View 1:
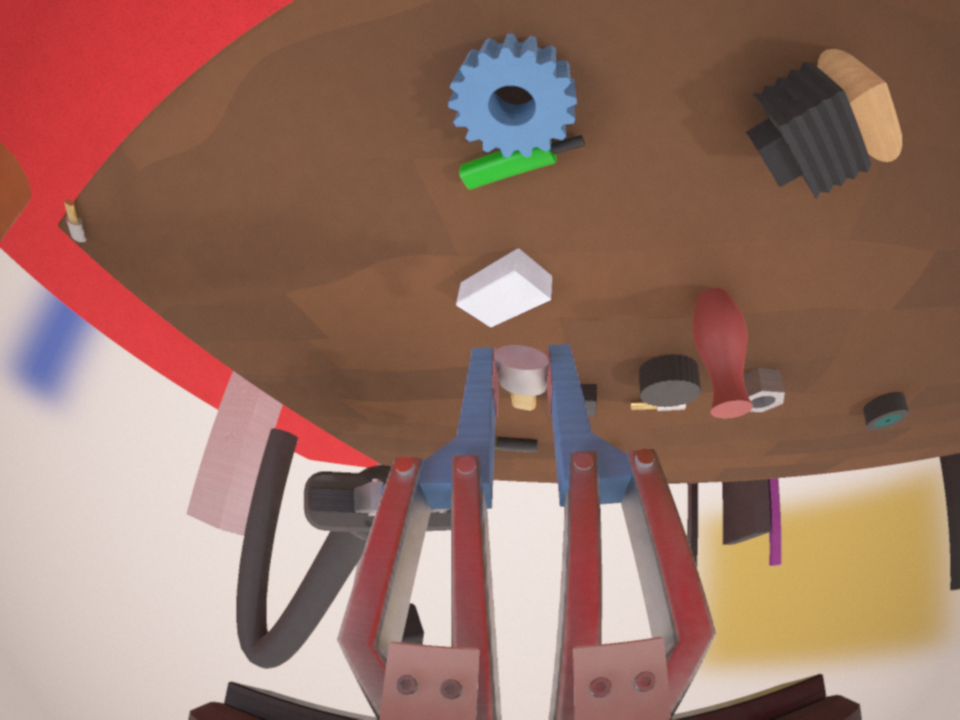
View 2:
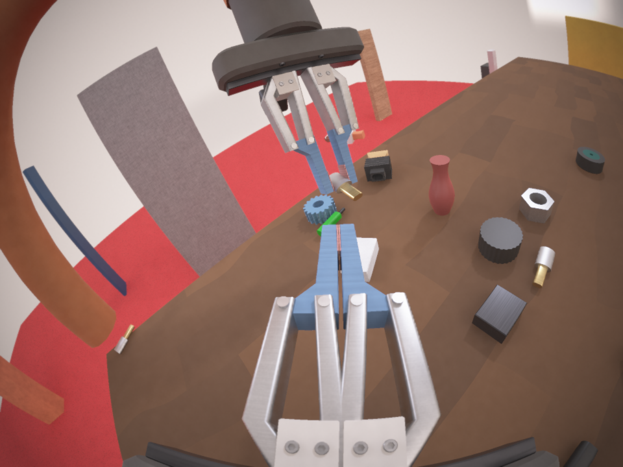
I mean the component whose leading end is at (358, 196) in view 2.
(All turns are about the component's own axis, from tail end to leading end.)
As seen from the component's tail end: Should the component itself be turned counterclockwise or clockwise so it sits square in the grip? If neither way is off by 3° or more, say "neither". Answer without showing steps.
counterclockwise

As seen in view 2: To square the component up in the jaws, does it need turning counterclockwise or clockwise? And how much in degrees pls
clockwise, 13°

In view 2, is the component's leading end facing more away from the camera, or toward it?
toward
